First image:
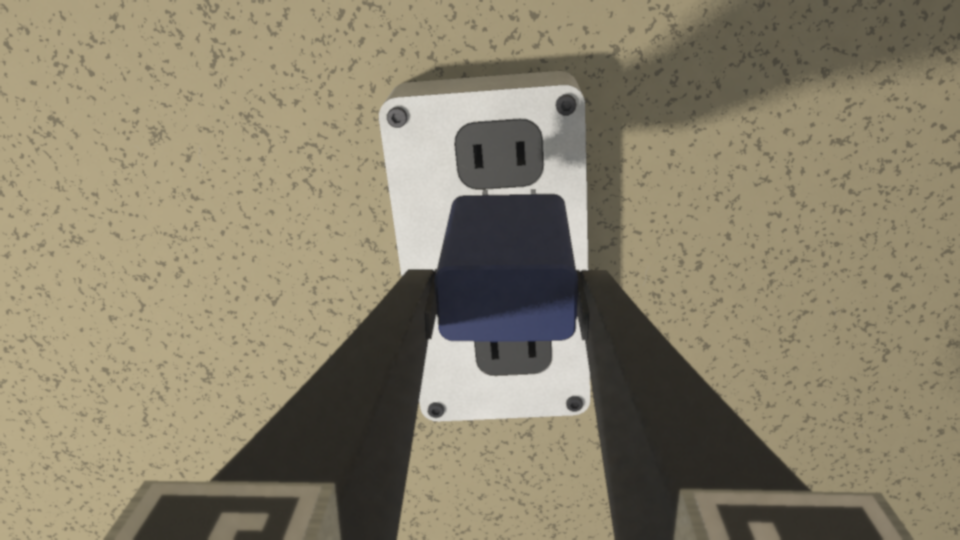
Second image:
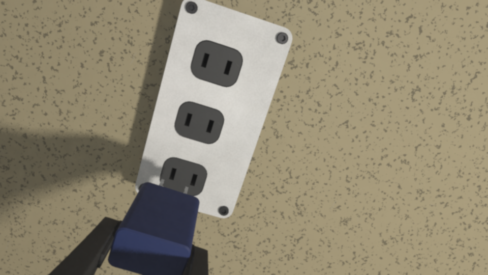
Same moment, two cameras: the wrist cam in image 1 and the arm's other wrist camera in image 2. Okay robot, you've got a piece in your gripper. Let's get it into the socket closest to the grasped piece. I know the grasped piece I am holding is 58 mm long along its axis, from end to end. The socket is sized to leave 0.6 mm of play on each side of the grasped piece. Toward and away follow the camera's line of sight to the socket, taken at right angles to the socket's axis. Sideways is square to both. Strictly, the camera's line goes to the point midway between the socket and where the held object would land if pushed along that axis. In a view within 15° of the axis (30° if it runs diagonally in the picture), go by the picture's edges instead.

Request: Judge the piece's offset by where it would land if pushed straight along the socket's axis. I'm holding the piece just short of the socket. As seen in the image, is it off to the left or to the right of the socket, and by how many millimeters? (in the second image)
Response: To the left, 2.9 mm
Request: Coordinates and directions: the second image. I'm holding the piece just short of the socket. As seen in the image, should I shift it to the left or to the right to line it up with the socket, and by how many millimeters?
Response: To the right, 2.9 mm
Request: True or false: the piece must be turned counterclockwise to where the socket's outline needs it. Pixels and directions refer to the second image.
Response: True
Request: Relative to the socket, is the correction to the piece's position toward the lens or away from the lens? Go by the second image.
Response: Away from the lens
